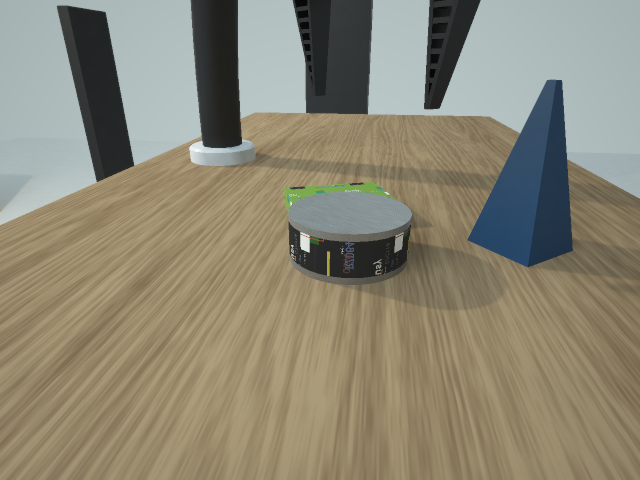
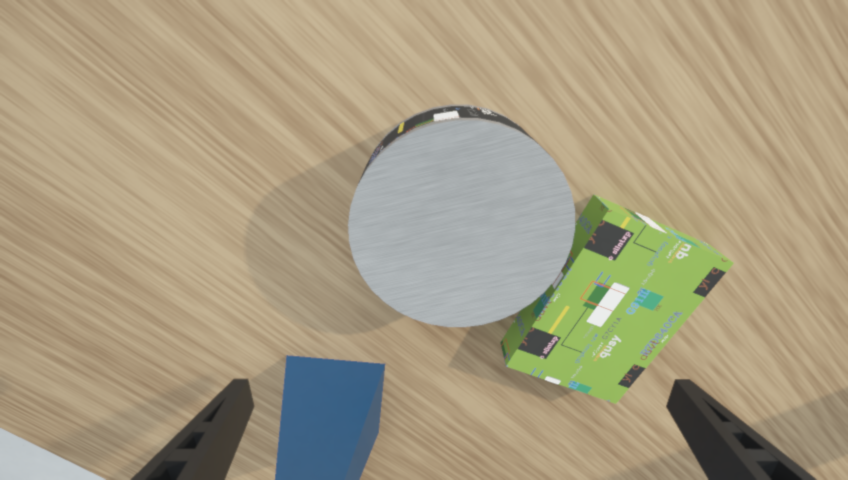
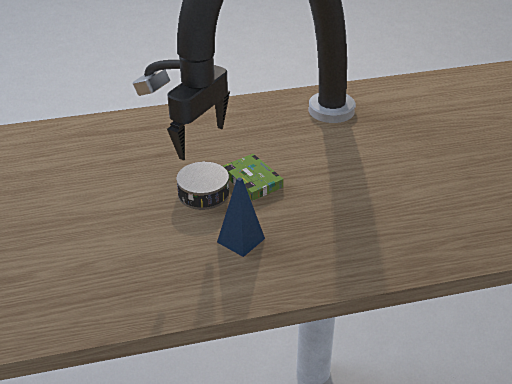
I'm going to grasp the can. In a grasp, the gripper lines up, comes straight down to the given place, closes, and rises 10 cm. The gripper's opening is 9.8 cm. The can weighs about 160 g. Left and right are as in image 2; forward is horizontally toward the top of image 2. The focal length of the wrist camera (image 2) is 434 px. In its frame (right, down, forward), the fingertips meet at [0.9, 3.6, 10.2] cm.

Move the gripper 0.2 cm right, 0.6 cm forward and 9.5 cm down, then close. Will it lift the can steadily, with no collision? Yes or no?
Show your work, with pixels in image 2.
Open fingertips: [334, 214] and [564, 214]
Their height above the table: 1.2 cm
Way in: clear.
The fingers overlap it by 2.3 cm from their tips.
Width at the pads: 8.4 cm
Once gripped, the pads press on it head-on.
Weight: about 160 g
Center of mass: [458, 217], 0.1 cm horizontally from the middle of where it's gripped
The pads can hold that.
Answer: Yes
